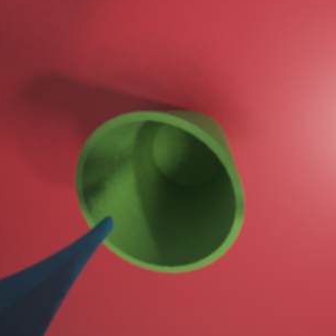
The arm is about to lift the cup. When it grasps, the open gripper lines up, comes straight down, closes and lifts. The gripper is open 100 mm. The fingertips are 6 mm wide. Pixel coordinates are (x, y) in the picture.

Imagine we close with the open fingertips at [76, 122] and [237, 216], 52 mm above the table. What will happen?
It's held firmly, and lifts cleanly.
